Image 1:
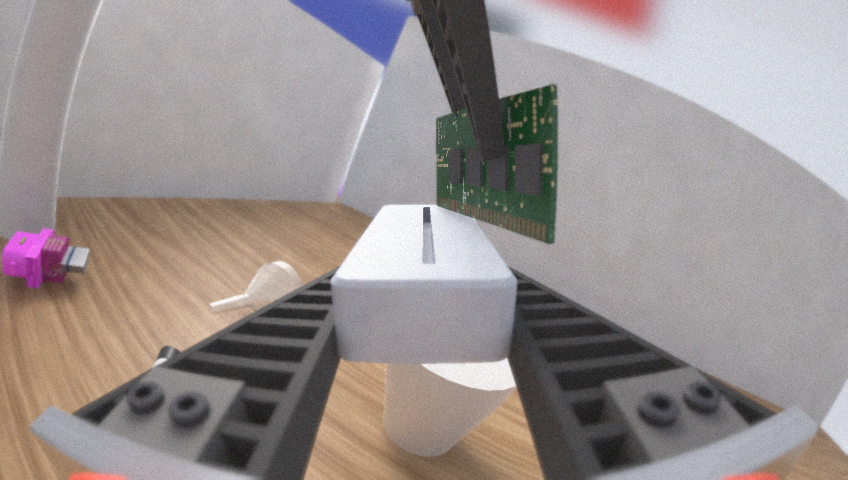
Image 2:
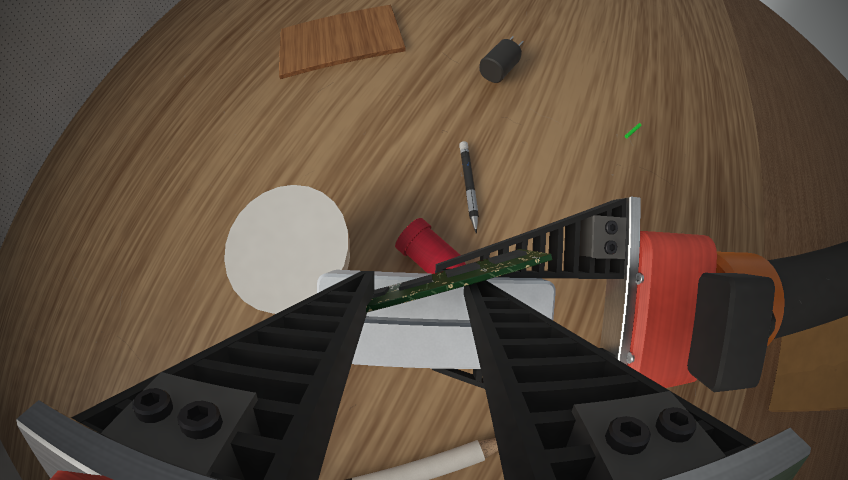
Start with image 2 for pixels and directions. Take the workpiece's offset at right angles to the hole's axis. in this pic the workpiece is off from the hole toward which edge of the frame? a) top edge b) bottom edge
a
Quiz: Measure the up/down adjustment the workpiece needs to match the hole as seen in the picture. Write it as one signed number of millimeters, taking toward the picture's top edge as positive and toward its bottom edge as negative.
-15 mm
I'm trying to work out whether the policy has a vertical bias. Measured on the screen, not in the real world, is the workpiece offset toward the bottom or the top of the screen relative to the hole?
Top
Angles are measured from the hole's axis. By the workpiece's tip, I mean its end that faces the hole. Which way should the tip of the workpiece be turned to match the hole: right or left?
Left
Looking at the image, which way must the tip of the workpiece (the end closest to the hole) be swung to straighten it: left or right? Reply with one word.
left
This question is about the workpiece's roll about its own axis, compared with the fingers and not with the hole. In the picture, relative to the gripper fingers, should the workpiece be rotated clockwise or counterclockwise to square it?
It should be rotated clockwise.
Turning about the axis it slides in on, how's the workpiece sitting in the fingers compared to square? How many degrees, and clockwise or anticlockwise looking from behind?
18 degrees anticlockwise
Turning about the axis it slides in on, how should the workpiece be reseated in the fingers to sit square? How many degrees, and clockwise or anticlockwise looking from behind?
18 degrees clockwise
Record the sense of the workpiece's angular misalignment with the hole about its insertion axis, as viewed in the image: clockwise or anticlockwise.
anticlockwise
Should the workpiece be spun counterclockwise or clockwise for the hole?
Clockwise
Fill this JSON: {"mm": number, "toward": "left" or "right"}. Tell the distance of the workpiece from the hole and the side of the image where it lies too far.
{"mm": 3, "toward": "left"}
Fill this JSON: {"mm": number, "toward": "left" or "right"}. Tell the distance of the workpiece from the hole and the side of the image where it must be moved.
{"mm": 3, "toward": "right"}
